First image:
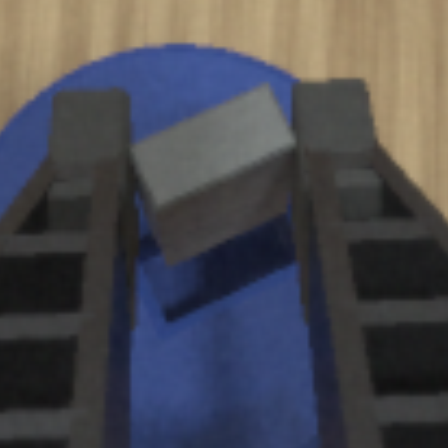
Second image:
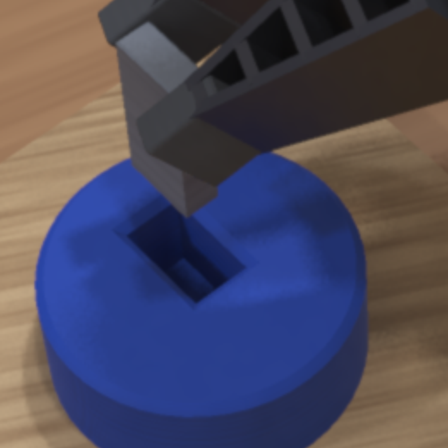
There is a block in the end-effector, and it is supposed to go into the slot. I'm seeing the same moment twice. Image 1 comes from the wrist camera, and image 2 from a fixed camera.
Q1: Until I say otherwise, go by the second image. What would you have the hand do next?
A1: It's lined up and straight, so push it straight in.
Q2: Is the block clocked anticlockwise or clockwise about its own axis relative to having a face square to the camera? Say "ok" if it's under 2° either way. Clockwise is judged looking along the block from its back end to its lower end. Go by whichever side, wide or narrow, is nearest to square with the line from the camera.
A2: anticlockwise
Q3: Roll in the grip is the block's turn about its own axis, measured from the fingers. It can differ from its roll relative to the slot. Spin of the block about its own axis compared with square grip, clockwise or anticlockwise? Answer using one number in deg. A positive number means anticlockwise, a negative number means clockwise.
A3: 23
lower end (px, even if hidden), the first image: [215, 213]
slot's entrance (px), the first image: [218, 247]
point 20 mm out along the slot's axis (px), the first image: [217, 221]
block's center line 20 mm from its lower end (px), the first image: [213, 181]
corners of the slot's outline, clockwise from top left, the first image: [129, 239], [267, 174], [307, 255], [167, 322]
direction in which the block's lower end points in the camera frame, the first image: [0.01, 0.36, 0.93]
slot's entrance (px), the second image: [185, 246]
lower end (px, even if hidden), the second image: [174, 182]
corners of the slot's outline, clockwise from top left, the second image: [125, 230], [175, 194], [246, 262], [195, 298]
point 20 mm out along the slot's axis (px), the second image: [178, 187]
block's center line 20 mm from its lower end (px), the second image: [167, 119]
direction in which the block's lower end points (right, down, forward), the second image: [-0.01, 0.59, 0.81]
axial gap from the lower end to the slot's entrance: 22.4 mm
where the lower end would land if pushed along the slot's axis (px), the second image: [183, 247]
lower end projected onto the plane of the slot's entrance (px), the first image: [216, 243]
